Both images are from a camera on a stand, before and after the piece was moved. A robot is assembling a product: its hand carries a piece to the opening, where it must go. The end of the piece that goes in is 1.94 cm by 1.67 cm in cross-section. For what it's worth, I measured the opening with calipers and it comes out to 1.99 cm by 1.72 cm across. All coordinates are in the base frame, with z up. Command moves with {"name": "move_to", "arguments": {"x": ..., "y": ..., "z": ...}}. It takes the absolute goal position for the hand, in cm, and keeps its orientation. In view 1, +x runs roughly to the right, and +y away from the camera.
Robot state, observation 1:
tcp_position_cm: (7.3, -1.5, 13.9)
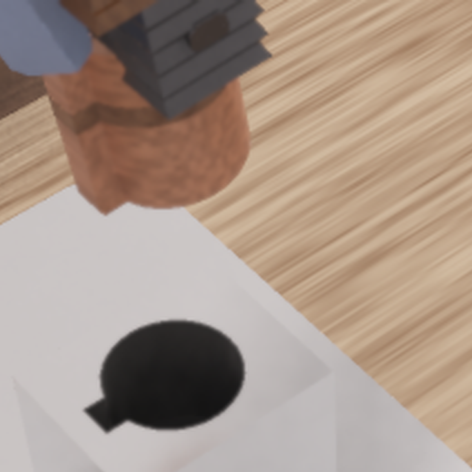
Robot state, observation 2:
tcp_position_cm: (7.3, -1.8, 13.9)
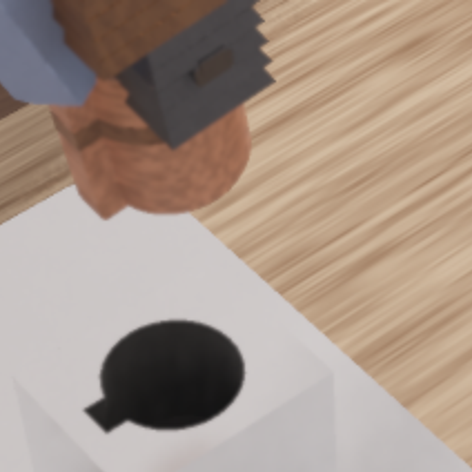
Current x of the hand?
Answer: 7.3 cm
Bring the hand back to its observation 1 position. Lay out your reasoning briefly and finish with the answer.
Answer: Now at (7.3, -1.8, 13.9)
Move by (0.0, 0.3, 0.0)
x: 7.3 + 0.0 = 7.3
y: -1.8 + 0.3 = -1.5
z: 13.9 + 0.0 = 13.9
Answer: {"name": "move_to", "arguments": {"x": 7.3, "y": -1.5, "z": 13.9}}
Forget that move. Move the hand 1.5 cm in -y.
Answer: {"name": "move_to", "arguments": {"x": 7.3, "y": -3.3, "z": 13.9}}
